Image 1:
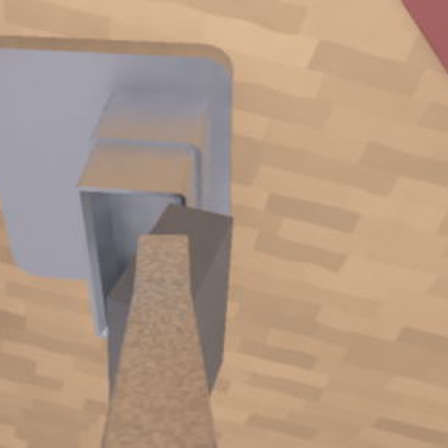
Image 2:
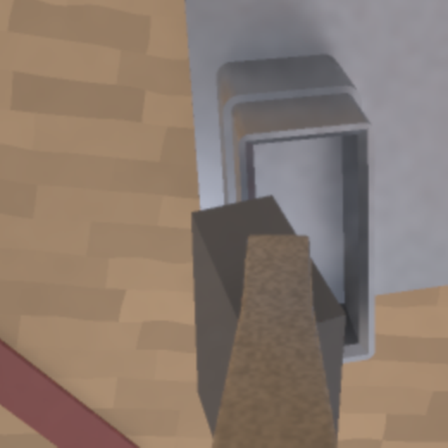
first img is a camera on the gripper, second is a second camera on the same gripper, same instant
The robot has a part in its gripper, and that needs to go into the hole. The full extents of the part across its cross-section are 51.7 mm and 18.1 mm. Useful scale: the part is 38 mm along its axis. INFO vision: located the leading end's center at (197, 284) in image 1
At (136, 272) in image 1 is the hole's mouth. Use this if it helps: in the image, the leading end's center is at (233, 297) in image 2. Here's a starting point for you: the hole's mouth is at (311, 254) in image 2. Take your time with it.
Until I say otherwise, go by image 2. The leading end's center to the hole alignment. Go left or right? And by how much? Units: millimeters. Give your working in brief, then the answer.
Leading end at (233, 297), hole at (311, 254)
Gap along the axis ≈ 6.3 mm
Pushed straight in, it lands at (231, 281)
Its miss has a component of 84.0 px left
Scale that way ≈ 4.25 px/mm
Offset = 84.0 / 4.25 = 19.8 mm
Answer: 19.8 mm right

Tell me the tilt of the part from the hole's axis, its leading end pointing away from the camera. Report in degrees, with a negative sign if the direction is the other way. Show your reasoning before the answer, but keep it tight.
Leading end at (233, 297)
10 mm back along its center line: (246, 327)
If it were straight, that would be at (237, 325)
The difference has a component of 6.3 px away from the camera
At about 3.9 px/mm, that's 6.3 / 3.9 = 1.6 mm
Its tail end leans asin(1.6 / 10) = 9° that way, so its leading end points towards the camera
Answer: -9

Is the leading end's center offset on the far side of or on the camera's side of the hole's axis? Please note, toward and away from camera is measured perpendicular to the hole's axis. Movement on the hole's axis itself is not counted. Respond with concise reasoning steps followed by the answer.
Image 2: leading end at (233, 297), hole at (311, 254)
Image 1: leading end at (197, 284), hole at (136, 272)
Let g be the gap along the axis, d the offset away from image 2's camera, and s the offset to the right in image 2
s ≈ -19.8 mm
In image 2 it looks 3.0 mm out along the axis: 0.55 g + 0.83 d + 0.08 s = 3.0
In image 1 it looks -0.9 mm out along the axis: 0.76 g - 0.6 d + 0.25 s = -0.9
Solving: g = 6.4 mm, d = 1.3 mm
Answer: far side

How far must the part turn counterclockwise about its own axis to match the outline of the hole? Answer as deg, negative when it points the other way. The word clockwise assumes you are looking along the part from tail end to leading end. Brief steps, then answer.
Across its leading end, its midline runs from (194, 307) to (270, 287)
Matched to the hole, that would run from (194, 308) to (270, 286)
So it's rolled about 1° clockwise
Answer: 1

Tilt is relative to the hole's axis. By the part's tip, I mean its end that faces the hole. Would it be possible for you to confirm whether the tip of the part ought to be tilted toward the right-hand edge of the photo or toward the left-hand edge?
It ought to be tilted toward the right-hand edge.

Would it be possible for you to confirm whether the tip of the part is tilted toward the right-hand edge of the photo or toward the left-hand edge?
It is tilted toward the left-hand edge.
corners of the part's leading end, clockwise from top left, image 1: (169, 202), (233, 216), (223, 360), (166, 343)
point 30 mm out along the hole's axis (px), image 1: (113, 363)
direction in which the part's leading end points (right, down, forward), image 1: [0.31, -0.36, 0.88]
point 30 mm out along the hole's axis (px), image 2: (338, 335)
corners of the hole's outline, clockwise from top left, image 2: (254, 148), (359, 137), (361, 348), (265, 363)
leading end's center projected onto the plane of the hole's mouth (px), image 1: (200, 267)
